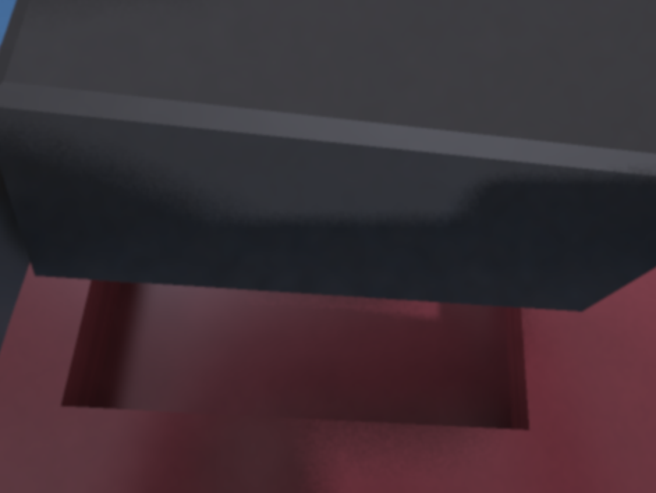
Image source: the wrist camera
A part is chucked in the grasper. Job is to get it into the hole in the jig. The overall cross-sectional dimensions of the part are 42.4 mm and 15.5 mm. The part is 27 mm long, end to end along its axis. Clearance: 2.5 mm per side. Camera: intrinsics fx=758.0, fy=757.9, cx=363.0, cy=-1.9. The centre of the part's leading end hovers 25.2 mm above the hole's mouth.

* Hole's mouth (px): (302, 310)
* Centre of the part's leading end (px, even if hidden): (327, 202)
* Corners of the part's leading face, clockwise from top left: (91, 102), (541, 151), (566, 303), (51, 268)
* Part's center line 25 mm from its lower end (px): (412, 36)
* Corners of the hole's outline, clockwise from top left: (108, 208), (515, 226), (529, 430), (60, 406)
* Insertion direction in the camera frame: [0.00, 0.57, 0.82]
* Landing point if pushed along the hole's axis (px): (336, 281)
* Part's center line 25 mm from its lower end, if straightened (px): (310, 48)
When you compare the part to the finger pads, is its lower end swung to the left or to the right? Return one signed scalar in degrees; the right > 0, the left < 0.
-14
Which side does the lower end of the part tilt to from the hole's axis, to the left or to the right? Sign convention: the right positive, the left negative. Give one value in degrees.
-14
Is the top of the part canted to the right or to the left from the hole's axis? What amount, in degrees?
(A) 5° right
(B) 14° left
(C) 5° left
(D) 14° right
D
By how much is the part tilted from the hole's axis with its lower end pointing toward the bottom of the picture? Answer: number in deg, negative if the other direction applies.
+3
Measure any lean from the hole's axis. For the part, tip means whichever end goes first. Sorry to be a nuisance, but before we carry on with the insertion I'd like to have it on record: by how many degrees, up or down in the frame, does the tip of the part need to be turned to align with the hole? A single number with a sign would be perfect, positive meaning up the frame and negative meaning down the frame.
+3°
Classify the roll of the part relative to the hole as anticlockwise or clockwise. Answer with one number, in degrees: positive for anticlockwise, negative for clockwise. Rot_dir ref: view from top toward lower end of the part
+3
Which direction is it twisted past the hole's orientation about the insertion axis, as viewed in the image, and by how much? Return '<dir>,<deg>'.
counterclockwise,3
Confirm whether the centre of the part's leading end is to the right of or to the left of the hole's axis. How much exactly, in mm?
Right, 3.6 mm
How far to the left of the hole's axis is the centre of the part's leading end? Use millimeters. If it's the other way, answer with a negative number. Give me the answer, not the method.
-3.6
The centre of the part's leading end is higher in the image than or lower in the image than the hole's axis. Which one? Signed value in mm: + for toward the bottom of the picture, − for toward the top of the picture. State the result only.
-3.0
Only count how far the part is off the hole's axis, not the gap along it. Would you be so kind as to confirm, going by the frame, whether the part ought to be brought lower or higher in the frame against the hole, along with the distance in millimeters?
Lower, 3.0 mm
